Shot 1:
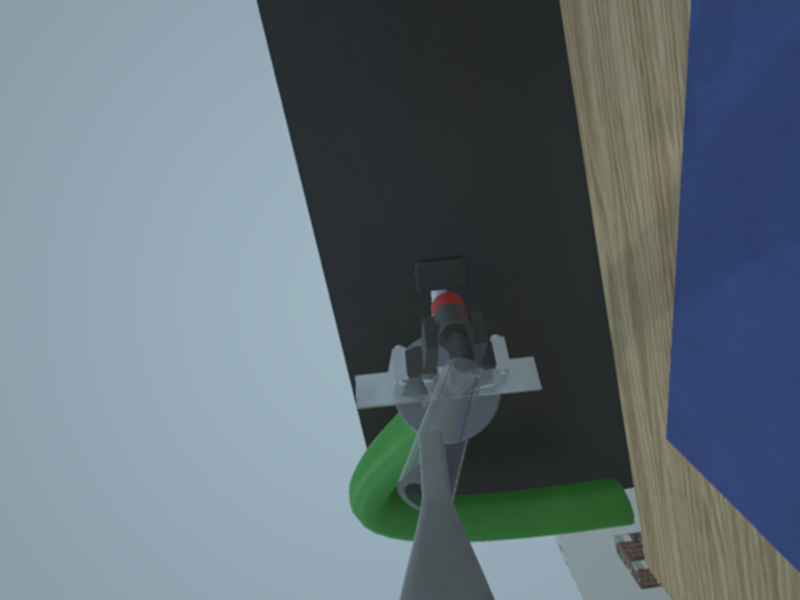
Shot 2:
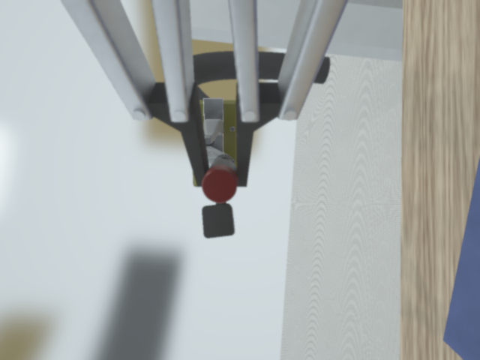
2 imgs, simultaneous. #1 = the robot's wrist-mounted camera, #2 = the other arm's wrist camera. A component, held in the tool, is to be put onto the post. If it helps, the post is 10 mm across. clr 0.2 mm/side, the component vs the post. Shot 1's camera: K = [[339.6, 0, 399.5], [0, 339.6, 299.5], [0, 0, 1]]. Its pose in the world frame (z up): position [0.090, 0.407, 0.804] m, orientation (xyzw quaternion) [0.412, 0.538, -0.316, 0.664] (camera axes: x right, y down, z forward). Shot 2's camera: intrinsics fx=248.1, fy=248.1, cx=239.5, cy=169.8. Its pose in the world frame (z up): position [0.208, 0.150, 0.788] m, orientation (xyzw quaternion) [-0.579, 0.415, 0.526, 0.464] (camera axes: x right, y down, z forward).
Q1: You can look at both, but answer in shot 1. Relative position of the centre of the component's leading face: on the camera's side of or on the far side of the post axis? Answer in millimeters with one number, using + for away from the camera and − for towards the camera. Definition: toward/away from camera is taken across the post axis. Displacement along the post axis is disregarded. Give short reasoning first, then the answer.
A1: Shot 1: leading end at [462, 372], post at [464, 364]
Shot 2: leading end at [223, 164], post at [225, 165]
Let g be the gap along the axis, d the offset away from shot 1's camera, and s the offset to the right in shot 1
s ≈ -1.4 mm
In shot 1 it looks 2.7 mm out along the axis: 0.64 g + 0.77 d + 0.01 s = 2.7
In shot 2 it looks 0.4 mm out along the axis: 0.22 g + 0.97 d + 0.1 s = 0.4
Solving: g = 4.9 mm, d = -0.6 mm
So: -0.6
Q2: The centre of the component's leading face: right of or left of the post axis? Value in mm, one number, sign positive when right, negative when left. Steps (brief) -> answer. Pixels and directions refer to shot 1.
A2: Leading end at [462, 372], post at [464, 364]
Gap along the axis ≈ 4.9 mm
Pushed straight on, it lands at [460, 364]
Its miss has a component of 3.6 px left
Scale that way ≈ 2.67 px/mm
Offset = 3.6 / 2.67 = 1.3 mm
So: -1.3
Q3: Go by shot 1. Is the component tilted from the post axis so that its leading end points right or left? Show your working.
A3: Leading end at [462, 372]
20 mm back along its center line: [449, 413]
If it were straight, that would be at [474, 414]
The difference has a component of 23.5 px left
At about 3.18 px/mm, that's 23.5 / 3.18 = 7.4 mm
Its tail end leans asin(7.4 / 20) = 22° that way, so its leading end points right
So: Right
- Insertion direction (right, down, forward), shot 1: [-0.02, -0.46, 0.89]
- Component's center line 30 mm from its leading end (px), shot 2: [211, 157]
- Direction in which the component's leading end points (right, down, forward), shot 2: [0.37, 0.22, -0.90]
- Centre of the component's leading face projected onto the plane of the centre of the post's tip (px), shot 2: [222, 166]
